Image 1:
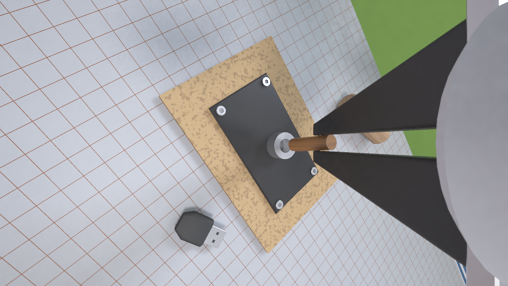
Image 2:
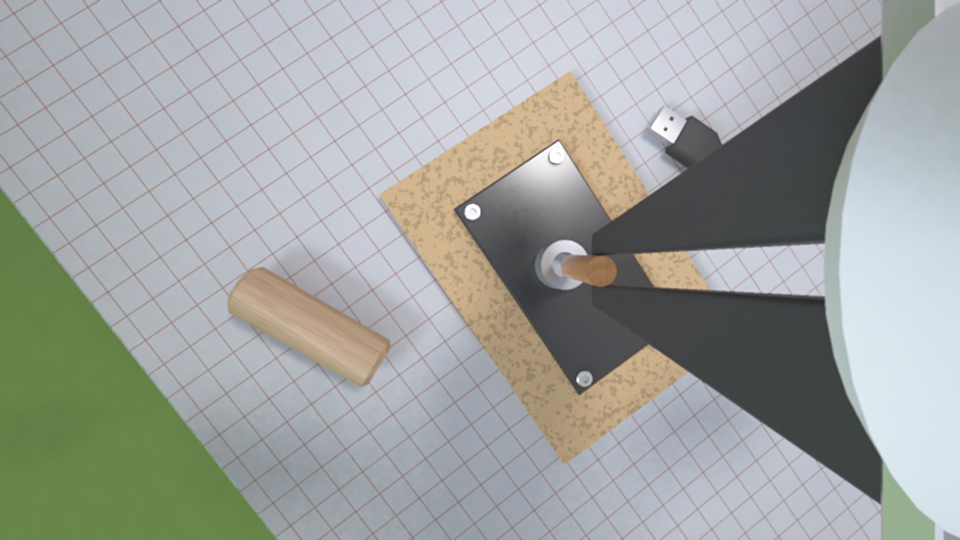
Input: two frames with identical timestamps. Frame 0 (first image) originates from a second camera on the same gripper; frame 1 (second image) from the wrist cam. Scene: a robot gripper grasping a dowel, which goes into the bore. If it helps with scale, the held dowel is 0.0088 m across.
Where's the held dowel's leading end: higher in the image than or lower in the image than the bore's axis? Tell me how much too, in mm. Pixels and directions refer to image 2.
lower, 0.7 mm

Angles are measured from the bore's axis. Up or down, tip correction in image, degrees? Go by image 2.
Down 2.9°

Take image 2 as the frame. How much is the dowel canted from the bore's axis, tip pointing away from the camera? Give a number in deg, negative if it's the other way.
3.7

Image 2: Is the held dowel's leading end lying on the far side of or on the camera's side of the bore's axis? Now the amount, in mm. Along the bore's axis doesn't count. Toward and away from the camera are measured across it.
camera's side, 0.1 mm

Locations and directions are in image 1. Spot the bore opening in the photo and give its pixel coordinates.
[285, 145]

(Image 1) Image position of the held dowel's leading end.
[293, 144]

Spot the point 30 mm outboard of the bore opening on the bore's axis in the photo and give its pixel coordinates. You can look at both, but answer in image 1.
[315, 146]

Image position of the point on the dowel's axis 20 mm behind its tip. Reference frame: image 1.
[315, 143]

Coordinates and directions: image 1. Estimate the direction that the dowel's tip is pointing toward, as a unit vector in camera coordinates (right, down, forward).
[-0.52, 0.05, 0.85]

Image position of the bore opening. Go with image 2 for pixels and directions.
[565, 264]

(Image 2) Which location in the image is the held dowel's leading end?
[572, 266]

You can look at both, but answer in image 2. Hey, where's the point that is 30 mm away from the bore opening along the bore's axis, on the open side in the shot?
[594, 263]

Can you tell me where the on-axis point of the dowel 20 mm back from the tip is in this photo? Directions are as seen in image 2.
[589, 269]

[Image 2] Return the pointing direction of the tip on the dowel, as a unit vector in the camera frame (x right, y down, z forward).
[-0.04, -0.05, 1.00]

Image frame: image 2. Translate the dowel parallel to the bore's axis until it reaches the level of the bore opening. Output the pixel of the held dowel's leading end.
[565, 266]

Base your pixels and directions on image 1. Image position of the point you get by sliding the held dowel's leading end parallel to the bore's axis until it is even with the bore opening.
[285, 144]
